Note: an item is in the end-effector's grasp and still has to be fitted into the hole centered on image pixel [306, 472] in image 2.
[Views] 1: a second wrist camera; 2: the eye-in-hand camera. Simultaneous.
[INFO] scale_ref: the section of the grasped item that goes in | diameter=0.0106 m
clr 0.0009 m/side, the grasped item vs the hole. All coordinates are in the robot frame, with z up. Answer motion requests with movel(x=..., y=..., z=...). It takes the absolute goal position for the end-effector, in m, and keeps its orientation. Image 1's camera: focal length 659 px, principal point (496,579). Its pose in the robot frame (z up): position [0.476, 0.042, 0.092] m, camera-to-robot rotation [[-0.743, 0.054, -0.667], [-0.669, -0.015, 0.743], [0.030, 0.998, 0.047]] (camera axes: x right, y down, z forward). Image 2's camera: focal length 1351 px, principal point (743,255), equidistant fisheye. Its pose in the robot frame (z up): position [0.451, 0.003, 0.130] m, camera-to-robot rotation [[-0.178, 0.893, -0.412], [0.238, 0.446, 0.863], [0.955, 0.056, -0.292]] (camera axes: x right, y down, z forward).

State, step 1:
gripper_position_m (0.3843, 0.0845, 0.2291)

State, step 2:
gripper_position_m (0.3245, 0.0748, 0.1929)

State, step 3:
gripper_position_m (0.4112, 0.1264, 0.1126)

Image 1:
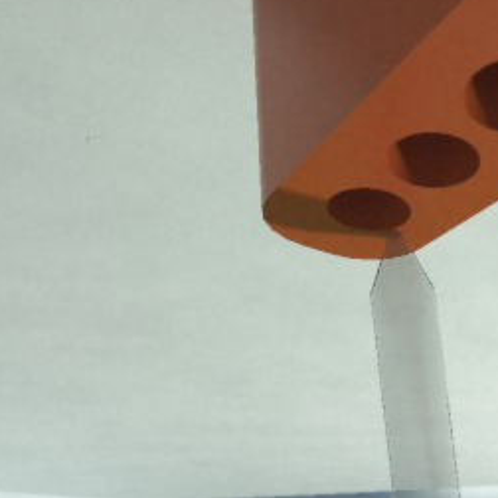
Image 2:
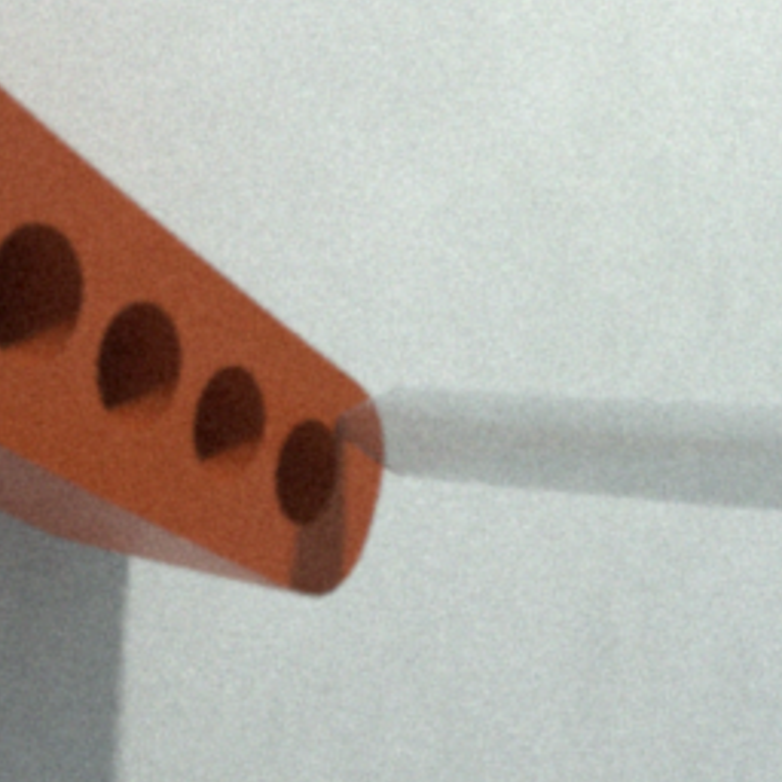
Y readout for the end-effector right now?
0.1264
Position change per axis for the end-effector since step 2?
(0.0867, 0.0516, -0.0803)
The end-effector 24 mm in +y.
movel(x=0.4112, y=0.1504, z=0.1126)
